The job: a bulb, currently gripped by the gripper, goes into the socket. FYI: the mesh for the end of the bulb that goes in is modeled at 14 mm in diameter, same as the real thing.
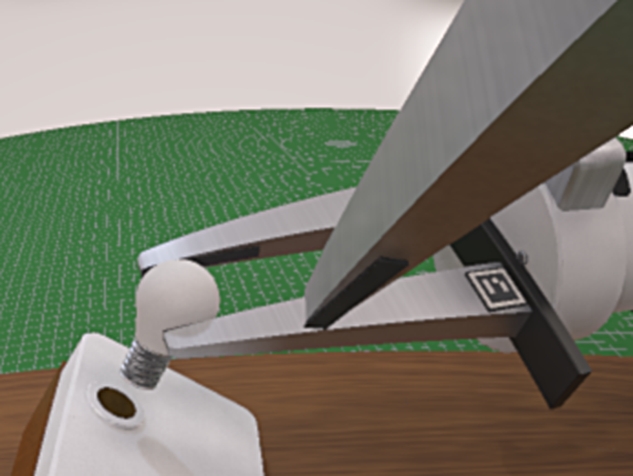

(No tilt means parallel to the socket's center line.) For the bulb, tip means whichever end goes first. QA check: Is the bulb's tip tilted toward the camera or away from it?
The tip is tilted 6.6° toward the camera.

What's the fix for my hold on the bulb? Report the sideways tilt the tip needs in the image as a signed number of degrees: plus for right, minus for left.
-7.2°

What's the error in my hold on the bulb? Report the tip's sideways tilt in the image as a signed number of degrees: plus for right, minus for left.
7.2°

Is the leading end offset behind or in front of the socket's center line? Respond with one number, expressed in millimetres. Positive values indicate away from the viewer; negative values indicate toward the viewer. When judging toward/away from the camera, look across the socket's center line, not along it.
-1

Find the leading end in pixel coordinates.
(137, 379)

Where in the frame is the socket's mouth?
(116, 402)

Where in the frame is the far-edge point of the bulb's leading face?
(141, 372)

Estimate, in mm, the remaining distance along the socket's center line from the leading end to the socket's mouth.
13 mm

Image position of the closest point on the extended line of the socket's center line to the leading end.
(135, 375)

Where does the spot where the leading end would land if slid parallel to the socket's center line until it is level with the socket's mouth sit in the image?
(118, 406)

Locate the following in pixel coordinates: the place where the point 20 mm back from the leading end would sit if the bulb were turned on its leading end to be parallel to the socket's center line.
(168, 333)
